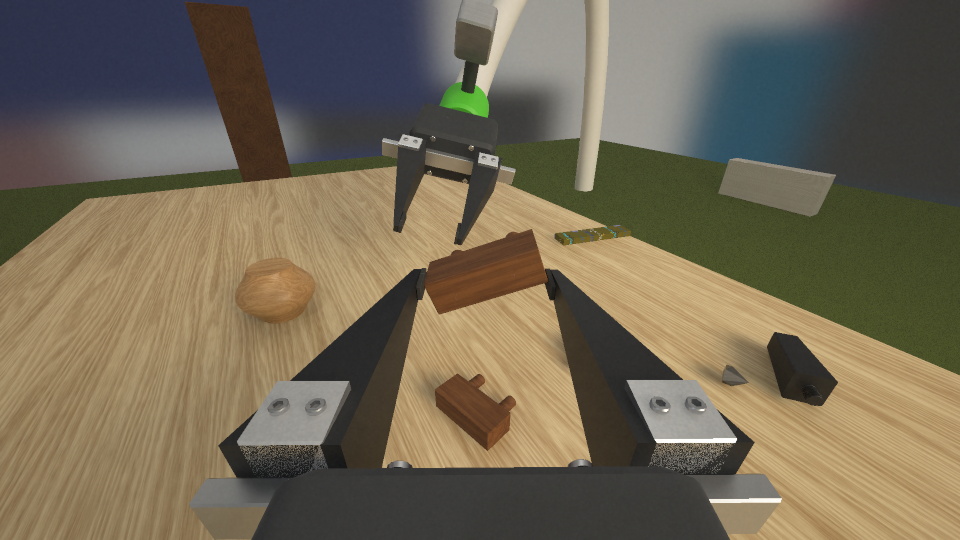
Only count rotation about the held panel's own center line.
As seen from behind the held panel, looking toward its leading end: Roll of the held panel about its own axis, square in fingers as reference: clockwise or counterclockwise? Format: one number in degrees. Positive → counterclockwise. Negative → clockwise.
+20

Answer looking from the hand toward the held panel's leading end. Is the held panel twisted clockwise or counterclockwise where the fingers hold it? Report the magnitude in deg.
20 degrees counterclockwise

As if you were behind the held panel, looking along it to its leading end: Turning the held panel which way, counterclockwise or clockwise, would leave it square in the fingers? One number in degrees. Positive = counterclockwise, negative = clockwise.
-20
